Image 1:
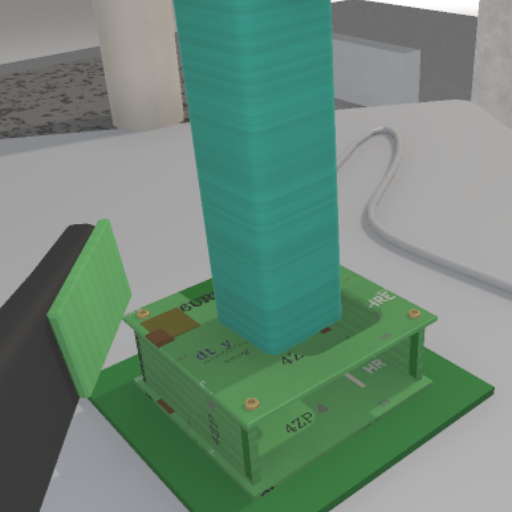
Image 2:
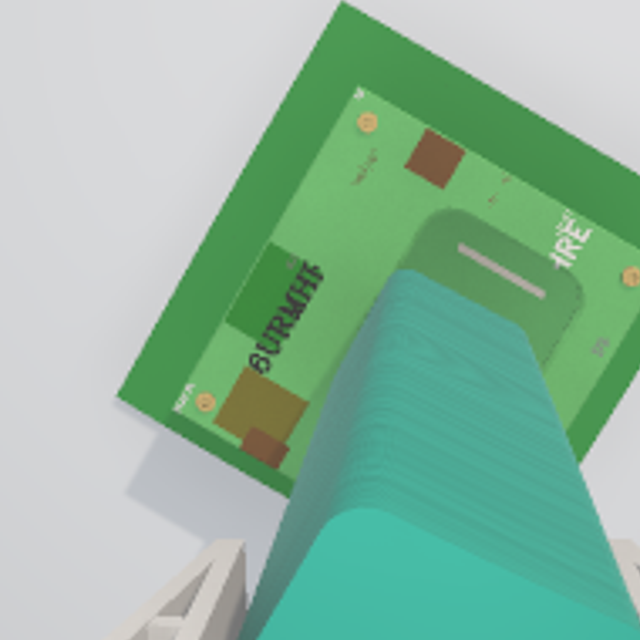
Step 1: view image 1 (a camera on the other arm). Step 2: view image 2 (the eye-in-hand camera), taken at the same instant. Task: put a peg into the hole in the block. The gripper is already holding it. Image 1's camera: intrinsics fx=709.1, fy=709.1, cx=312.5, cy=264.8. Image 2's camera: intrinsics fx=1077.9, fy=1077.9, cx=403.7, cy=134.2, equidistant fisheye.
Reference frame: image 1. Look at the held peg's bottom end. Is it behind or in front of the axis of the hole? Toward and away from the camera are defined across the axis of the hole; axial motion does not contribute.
in front
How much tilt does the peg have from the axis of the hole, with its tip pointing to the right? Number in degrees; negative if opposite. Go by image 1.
1
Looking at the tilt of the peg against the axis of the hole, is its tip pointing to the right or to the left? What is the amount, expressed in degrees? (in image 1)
1 deg right
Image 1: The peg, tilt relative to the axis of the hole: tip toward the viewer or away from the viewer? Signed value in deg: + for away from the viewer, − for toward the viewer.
1
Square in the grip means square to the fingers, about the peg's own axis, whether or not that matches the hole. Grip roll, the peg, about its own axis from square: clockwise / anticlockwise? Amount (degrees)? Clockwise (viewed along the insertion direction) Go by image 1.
28 deg clockwise
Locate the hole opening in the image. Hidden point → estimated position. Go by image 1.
(312, 313)
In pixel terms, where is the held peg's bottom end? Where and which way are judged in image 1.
(279, 316)
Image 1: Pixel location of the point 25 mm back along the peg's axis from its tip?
(273, 249)
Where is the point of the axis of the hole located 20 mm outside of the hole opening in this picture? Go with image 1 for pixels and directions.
(310, 261)
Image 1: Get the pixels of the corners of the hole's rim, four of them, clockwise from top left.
(238, 312), (317, 275), (388, 315), (306, 359)
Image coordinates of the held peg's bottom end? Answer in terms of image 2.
(429, 365)
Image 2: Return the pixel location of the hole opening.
(471, 321)
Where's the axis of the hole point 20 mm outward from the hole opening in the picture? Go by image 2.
(476, 340)
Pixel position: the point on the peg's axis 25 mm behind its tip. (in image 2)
(428, 398)
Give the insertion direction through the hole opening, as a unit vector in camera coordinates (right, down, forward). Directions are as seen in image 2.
[0.01, -0.01, 1.00]
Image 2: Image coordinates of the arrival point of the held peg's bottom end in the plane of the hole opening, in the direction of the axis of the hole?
(429, 362)
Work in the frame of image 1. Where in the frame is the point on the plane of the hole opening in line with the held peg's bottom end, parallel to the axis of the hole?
(279, 323)
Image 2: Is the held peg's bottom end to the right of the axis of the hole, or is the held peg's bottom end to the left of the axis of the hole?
left
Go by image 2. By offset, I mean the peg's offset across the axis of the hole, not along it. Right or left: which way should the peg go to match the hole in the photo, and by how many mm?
Right, 8.5 mm
